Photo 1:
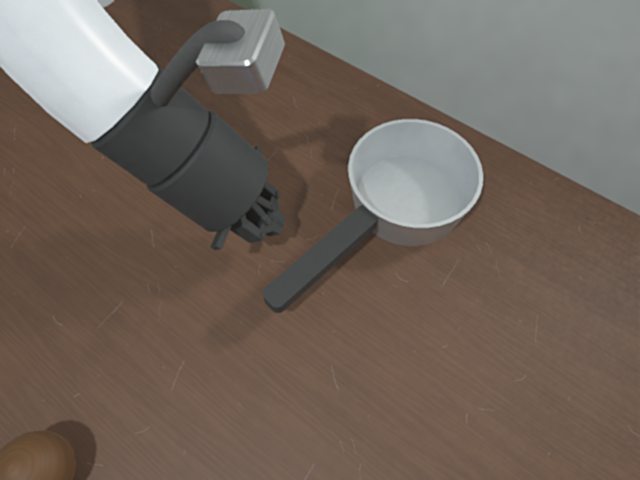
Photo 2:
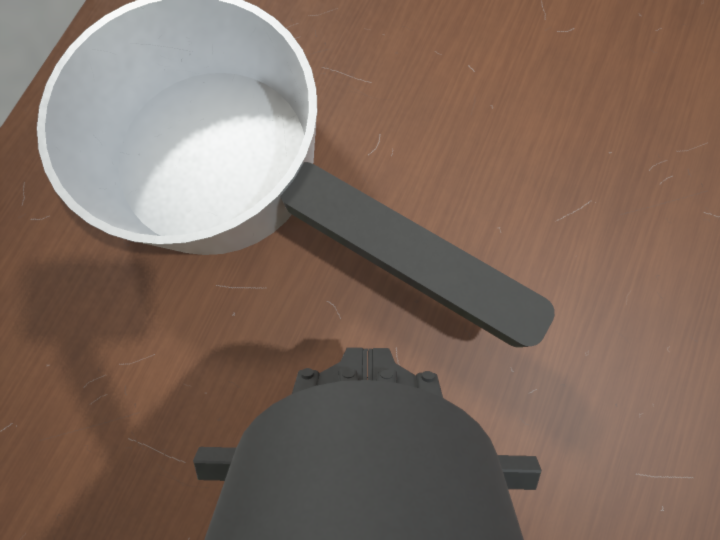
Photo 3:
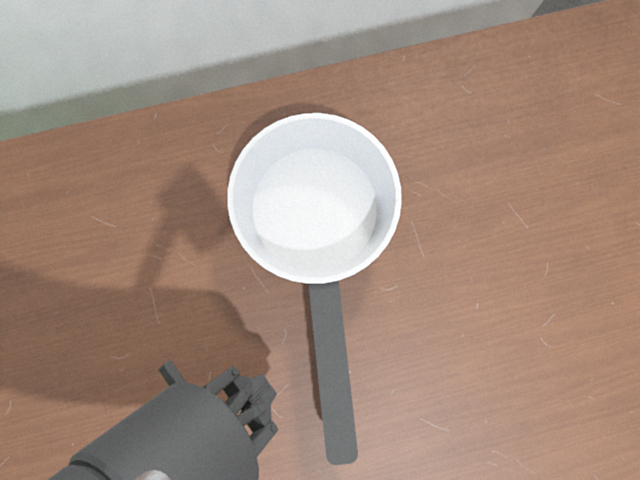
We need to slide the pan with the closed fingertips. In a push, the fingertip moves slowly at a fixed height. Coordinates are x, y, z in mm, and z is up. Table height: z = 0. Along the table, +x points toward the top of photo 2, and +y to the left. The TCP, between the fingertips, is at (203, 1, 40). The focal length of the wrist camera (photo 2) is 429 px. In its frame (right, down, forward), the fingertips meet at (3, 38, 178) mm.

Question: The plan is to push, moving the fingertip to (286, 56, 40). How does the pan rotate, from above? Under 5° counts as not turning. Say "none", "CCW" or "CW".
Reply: none

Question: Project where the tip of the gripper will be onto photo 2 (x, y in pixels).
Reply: (247, 176)

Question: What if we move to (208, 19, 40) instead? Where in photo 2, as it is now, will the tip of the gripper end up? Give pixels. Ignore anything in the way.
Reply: (326, 351)
